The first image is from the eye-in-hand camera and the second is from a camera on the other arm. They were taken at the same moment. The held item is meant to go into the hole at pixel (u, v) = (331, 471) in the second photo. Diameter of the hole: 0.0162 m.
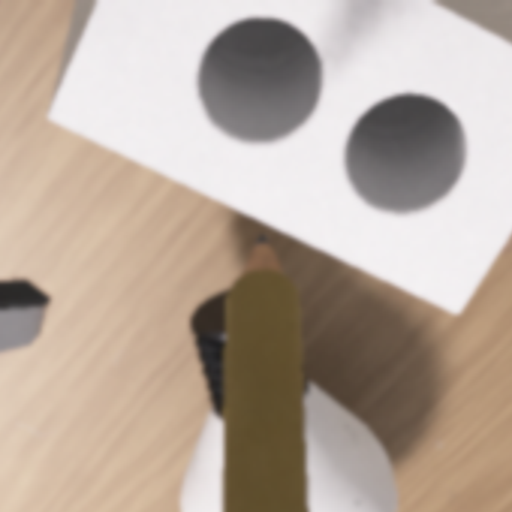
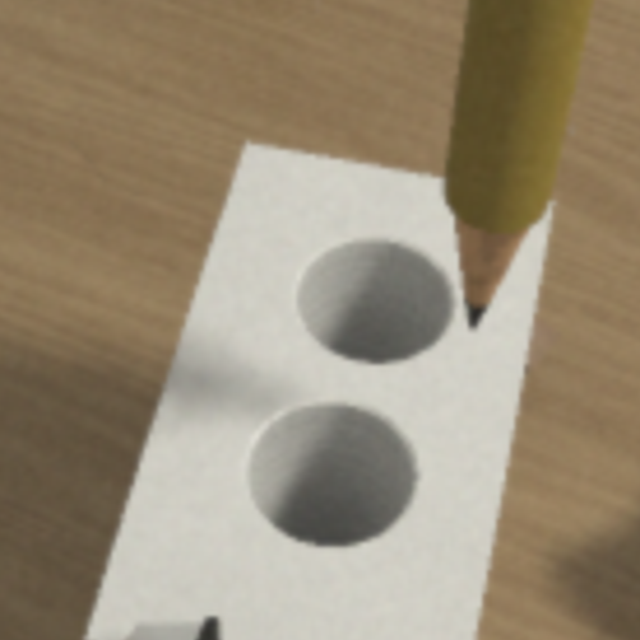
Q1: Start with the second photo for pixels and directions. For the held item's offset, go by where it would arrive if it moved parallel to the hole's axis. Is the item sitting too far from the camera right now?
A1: Yes
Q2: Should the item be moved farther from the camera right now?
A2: No
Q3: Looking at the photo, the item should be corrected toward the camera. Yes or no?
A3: Yes
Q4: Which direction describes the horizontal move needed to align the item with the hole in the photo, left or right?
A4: Left
